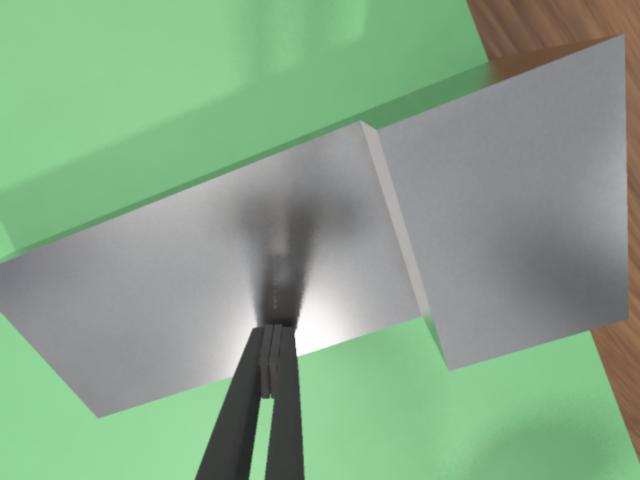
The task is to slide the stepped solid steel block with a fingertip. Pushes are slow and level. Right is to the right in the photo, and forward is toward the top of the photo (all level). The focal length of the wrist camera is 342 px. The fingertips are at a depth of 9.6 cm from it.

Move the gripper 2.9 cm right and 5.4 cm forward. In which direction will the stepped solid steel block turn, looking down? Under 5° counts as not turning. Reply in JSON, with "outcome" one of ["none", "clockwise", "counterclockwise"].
{"outcome": "none"}

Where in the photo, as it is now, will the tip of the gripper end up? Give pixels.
[397, 141]

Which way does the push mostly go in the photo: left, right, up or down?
up

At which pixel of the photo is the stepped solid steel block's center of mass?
[320, 251]

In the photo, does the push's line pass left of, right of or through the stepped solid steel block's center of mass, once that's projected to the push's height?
Through it
